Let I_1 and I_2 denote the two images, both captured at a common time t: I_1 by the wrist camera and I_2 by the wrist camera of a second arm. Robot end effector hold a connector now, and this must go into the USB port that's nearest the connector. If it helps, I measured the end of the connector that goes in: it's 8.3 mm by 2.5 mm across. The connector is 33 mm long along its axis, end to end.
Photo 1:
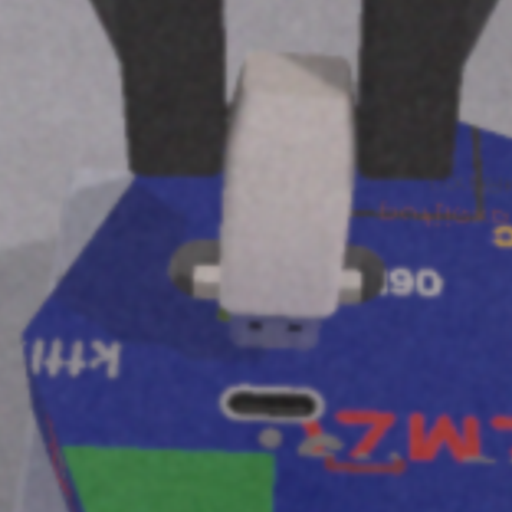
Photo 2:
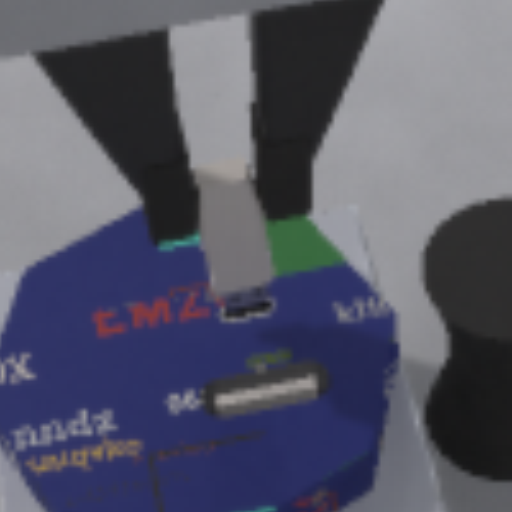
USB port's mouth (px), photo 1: (272, 404)
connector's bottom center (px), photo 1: (273, 338)
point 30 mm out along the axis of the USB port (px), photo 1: (278, 181)
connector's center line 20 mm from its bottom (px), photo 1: (286, 191)
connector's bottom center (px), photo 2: (247, 301)
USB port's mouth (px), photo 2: (246, 309)
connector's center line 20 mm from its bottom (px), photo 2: (231, 226)
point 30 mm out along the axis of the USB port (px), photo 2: (230, 198)
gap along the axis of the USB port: 6.2 mm
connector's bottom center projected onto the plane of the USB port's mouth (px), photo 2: (250, 322)
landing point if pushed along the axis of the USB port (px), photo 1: (272, 380)
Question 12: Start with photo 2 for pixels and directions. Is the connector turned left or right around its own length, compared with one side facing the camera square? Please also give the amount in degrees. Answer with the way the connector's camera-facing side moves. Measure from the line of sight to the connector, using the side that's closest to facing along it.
Can't tell exactly from this view: somewhere between 4° left and 28° right. I'd look again from closer, or from another side.
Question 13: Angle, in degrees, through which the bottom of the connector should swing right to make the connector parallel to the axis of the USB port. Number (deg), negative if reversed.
-2
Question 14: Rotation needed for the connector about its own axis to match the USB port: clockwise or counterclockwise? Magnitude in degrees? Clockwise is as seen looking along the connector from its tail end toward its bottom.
1° clockwise
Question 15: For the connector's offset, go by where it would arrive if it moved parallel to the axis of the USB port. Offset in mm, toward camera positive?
3.0 mm
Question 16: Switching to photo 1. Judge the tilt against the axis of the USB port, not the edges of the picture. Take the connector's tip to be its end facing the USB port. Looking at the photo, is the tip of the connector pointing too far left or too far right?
It's pointing too far left.
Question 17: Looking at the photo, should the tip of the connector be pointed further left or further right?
It should be pointed further right.
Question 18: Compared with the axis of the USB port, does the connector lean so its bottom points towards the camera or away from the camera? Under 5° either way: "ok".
ok
